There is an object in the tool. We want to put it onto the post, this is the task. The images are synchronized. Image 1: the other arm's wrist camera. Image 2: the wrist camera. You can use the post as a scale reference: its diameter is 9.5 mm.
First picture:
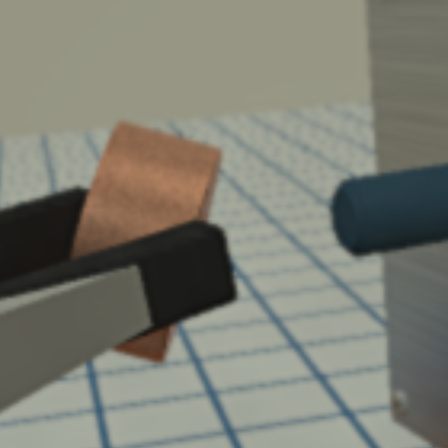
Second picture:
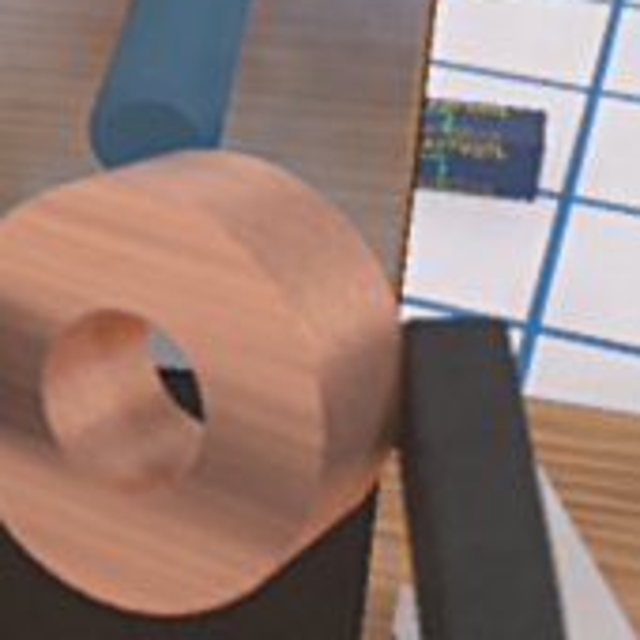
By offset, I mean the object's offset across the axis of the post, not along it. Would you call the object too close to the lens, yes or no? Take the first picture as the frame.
Yes
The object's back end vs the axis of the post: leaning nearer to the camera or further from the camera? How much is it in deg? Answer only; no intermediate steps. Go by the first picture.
further, 20°
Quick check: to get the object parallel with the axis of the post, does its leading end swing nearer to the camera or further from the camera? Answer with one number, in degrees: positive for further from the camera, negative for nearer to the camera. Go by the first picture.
20
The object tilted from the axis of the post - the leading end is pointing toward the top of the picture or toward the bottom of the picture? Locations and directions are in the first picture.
down
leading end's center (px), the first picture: (193, 256)
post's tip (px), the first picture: (343, 219)
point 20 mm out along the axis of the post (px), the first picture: (184, 246)
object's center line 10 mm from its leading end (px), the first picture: (102, 231)
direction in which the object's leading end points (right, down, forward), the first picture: [0.96, 0.27, 0.06]
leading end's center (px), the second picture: (222, 349)
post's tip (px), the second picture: (151, 144)
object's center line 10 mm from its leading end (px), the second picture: (131, 396)
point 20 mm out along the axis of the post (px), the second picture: (100, 326)
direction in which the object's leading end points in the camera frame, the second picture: [0.51, -0.20, 0.84]
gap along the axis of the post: 22 mm
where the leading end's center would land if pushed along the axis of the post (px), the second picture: (258, 147)
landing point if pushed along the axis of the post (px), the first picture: (372, 225)
